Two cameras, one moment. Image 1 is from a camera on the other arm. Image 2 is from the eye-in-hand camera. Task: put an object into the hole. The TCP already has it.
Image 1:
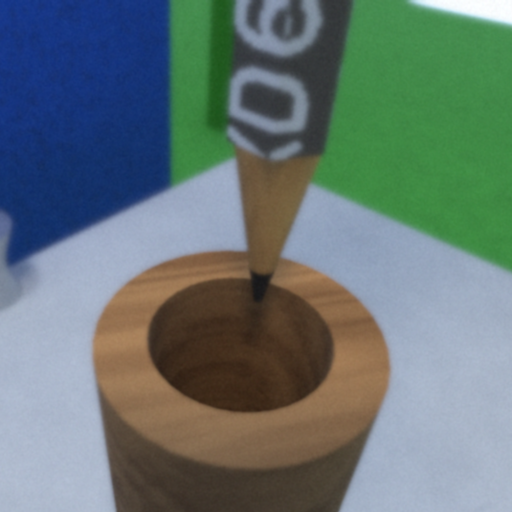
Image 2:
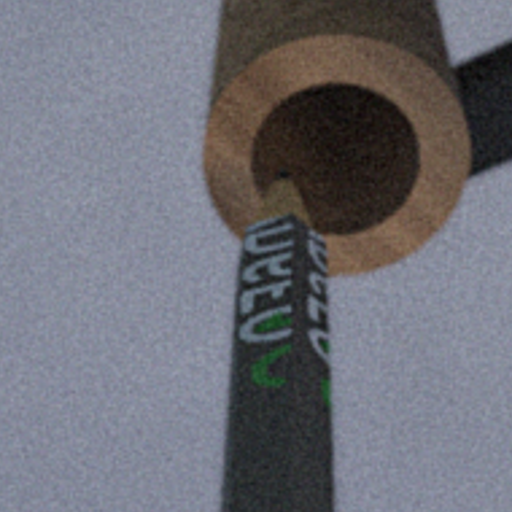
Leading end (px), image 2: (283, 171)
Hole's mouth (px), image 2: (335, 161)
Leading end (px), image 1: (258, 299)
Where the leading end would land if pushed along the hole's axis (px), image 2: (283, 170)

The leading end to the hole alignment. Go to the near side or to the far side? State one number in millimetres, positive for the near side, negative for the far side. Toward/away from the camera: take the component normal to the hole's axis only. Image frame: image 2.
0.8
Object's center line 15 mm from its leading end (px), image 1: (279, 133)
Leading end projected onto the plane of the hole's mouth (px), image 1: (257, 300)
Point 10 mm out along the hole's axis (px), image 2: (338, 214)
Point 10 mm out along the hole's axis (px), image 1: (251, 231)
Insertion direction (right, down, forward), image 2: [0.05, -0.51, 0.86]
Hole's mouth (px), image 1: (240, 336)

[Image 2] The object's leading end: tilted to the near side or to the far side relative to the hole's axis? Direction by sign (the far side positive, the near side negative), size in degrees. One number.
0
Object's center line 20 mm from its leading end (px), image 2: (280, 287)
